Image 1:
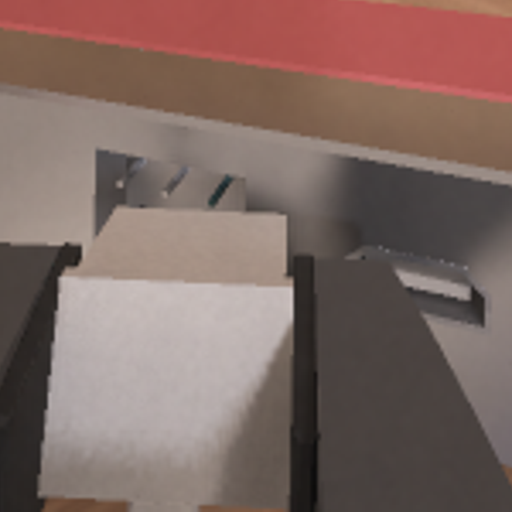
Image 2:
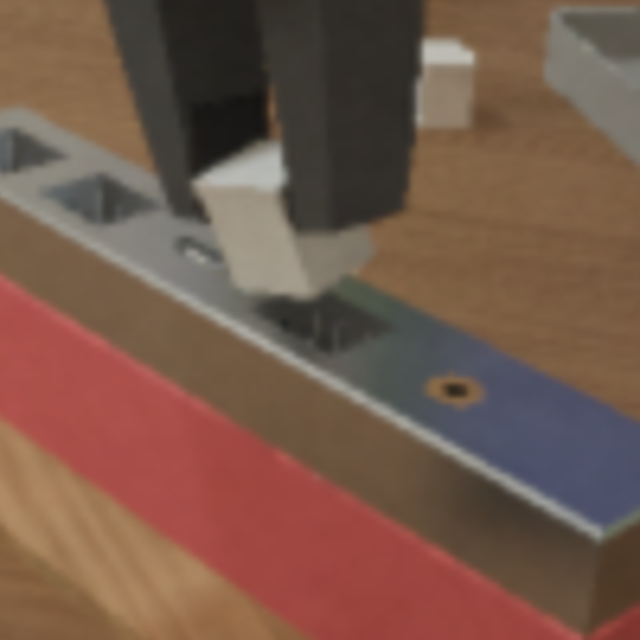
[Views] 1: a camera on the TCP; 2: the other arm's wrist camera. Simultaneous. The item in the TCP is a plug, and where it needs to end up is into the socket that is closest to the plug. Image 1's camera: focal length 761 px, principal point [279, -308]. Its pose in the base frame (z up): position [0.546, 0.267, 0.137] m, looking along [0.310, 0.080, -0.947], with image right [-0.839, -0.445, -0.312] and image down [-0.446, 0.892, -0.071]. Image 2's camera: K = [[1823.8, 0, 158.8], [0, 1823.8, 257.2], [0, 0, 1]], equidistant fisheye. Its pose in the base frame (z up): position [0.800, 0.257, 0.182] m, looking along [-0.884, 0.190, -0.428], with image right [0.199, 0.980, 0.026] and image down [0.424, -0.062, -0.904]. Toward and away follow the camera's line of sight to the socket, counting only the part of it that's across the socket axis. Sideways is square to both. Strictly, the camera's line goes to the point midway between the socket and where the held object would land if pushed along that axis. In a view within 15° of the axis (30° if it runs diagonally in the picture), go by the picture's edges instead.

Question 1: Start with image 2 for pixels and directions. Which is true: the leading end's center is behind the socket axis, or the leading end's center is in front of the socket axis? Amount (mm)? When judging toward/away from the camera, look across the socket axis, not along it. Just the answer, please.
6 mm behind
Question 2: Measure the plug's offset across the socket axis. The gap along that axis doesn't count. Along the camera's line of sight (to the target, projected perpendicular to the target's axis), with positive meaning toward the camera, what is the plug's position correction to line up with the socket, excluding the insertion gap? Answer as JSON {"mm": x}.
{"mm": 6}
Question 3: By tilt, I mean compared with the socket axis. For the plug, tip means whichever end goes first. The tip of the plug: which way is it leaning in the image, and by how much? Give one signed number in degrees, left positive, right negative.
-22°
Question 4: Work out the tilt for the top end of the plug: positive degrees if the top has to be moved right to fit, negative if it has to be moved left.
+22°
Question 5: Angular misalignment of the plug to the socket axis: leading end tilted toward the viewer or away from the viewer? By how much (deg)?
2 deg toward
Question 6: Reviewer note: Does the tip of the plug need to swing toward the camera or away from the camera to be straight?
The tip needs to swing 2° away from the camera.
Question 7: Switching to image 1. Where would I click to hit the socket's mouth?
[166, 229]
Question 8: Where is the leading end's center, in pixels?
[197, 287]
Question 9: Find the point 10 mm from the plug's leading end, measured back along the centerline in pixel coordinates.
[184, 333]
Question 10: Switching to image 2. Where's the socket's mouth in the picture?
[322, 318]
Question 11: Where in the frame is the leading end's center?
[305, 272]
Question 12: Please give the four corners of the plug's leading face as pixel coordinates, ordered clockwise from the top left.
[236, 289], [298, 247], [376, 255], [313, 300]
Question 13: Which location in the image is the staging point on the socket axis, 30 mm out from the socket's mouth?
[334, 140]
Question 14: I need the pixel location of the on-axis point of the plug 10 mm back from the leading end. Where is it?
[285, 216]
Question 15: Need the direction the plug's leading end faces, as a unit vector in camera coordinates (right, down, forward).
[0.34, 0.88, 0.33]
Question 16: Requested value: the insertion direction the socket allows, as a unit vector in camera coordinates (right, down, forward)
[-0.03, 0.90, 0.43]
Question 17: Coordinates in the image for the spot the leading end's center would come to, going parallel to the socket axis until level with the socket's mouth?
[303, 300]
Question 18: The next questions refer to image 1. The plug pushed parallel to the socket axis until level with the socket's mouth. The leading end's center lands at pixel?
[215, 258]
